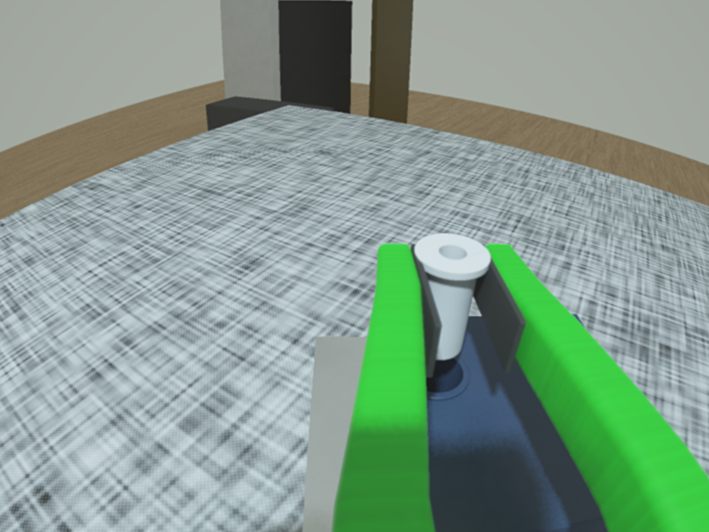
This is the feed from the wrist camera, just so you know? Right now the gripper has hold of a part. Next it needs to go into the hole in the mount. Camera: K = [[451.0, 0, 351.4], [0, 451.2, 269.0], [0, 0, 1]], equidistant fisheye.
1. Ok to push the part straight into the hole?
Not yet. Shift the part 2.3 mm nearer to the camera. Then slide it straight in.
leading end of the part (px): [437, 342]
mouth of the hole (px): [435, 371]
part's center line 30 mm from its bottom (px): [451, 258]
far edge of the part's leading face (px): [440, 327]
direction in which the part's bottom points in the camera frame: [-0.02, 0.84, 0.55]
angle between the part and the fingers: 89°
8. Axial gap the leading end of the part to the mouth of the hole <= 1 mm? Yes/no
no
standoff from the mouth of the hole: 10.1 mm
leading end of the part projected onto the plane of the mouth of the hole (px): [433, 365]
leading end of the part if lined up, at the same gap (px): [439, 348]
